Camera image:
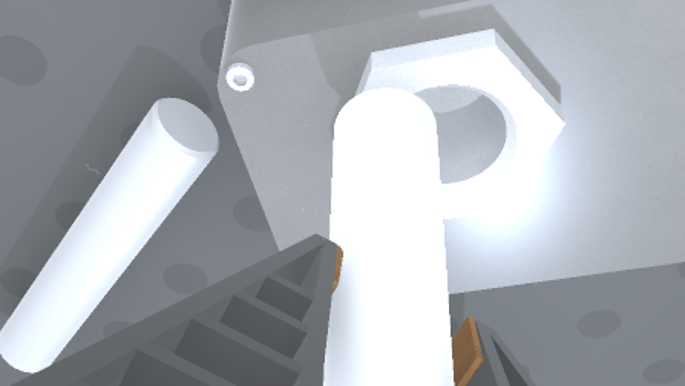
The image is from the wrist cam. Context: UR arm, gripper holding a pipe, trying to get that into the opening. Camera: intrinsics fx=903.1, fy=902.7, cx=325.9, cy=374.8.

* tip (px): (385, 131)
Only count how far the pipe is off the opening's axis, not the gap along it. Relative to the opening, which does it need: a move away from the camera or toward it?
away
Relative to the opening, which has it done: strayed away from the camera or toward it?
toward
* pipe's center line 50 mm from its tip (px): (388, 346)
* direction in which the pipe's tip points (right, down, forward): [0.03, -0.79, 0.61]
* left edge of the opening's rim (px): (387, 148)
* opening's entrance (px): (447, 144)
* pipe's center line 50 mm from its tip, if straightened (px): (388, 346)
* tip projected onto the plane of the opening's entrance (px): (384, 117)
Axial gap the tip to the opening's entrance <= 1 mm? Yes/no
no
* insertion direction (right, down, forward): [0.03, -0.79, 0.61]
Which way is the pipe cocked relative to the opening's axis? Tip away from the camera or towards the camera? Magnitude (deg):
0.0 degrees
